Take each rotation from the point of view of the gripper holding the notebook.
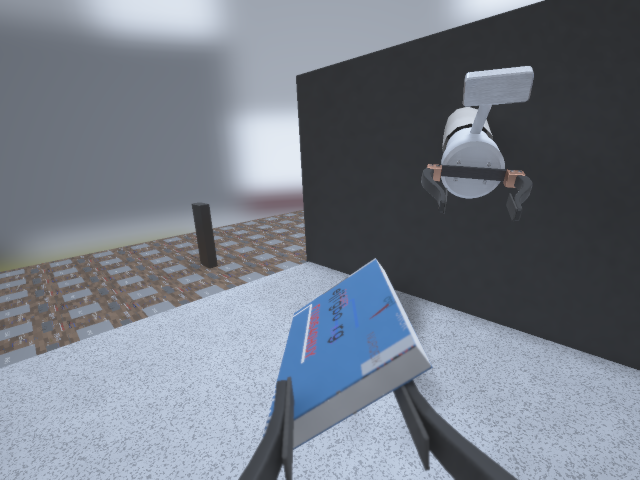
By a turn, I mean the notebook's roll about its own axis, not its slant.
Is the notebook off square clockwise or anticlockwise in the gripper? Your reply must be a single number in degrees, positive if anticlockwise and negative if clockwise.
30.7
